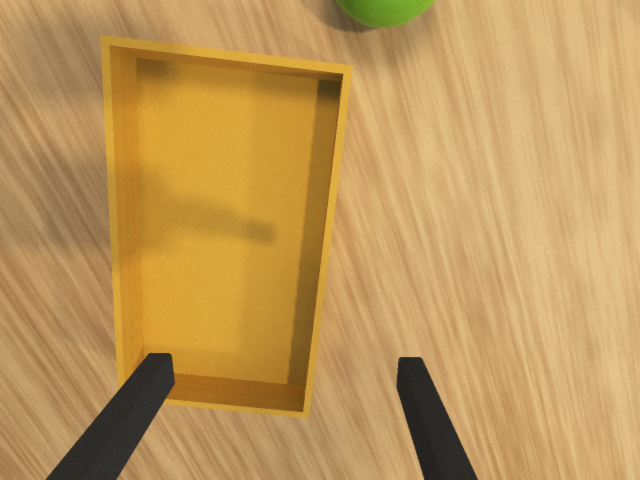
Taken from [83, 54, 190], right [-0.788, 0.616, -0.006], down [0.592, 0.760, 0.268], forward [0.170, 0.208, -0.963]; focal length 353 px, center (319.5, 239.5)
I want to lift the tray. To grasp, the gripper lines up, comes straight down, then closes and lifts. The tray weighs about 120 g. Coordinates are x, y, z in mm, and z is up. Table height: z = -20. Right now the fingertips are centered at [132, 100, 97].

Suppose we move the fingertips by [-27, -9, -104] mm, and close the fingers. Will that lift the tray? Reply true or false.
true
